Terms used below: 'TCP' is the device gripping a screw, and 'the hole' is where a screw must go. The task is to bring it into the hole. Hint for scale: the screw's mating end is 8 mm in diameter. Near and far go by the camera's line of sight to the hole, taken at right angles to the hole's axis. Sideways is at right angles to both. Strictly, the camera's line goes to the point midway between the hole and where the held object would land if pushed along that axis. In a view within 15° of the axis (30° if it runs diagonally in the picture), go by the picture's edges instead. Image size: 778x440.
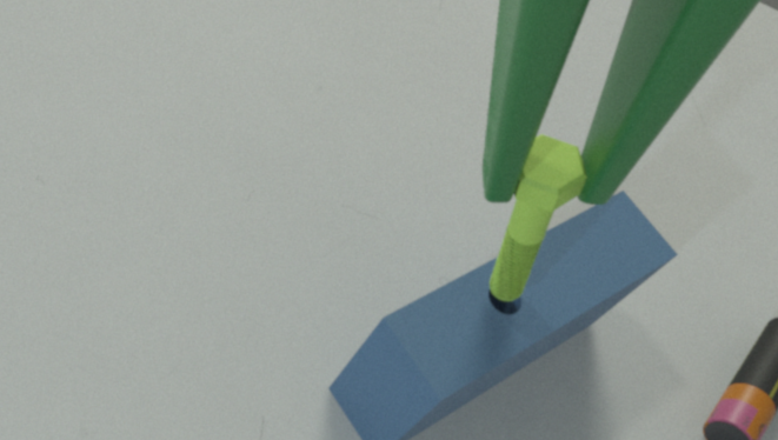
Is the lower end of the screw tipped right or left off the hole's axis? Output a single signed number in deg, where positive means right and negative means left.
+12
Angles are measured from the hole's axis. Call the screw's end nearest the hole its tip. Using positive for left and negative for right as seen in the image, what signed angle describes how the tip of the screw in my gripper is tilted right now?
-12°
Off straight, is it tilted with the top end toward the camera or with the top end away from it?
Top toward
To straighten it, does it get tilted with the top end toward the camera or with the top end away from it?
Top away
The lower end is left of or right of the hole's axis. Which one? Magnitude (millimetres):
left, 2 mm
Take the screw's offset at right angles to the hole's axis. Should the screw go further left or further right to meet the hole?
right
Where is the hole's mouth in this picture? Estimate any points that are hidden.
(505, 298)
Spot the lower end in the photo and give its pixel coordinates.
(506, 286)
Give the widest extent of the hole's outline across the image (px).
37 px
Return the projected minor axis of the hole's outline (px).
28 px
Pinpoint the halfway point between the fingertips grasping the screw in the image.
(542, 188)
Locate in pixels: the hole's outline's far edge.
(514, 288)
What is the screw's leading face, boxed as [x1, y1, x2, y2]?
[489, 272, 522, 301]
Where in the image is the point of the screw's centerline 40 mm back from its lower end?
(541, 187)
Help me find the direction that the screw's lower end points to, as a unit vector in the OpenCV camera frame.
[0.01, 0.54, 0.84]
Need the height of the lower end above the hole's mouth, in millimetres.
4 mm
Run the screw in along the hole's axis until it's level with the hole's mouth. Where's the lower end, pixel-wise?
(498, 294)
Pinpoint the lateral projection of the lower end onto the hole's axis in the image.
(513, 290)
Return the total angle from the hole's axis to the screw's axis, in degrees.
17 degrees
